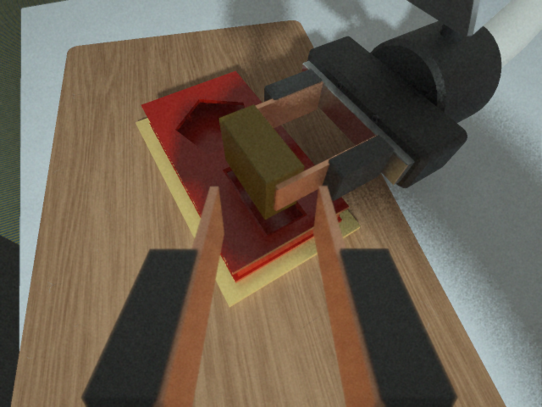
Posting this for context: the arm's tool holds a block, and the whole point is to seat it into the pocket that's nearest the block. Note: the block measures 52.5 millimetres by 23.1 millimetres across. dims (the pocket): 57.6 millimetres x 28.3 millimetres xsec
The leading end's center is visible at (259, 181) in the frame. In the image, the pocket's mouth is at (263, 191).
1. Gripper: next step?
Move the block 2.4 mm right. Then slide it straight in.
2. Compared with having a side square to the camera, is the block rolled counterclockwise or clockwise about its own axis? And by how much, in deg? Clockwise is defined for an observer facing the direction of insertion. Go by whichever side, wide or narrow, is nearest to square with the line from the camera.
30 deg counterclockwise
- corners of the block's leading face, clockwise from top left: (227, 161), (254, 148), (294, 203), (265, 218)
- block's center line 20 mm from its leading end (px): (259, 162)
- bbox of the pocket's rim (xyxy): [226, 155, 303, 234]
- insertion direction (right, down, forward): [-0.02, 0.50, 0.86]
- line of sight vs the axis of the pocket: 32 deg
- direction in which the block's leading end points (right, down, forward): [-0.02, 0.50, 0.86]
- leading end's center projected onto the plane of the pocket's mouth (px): (259, 191)
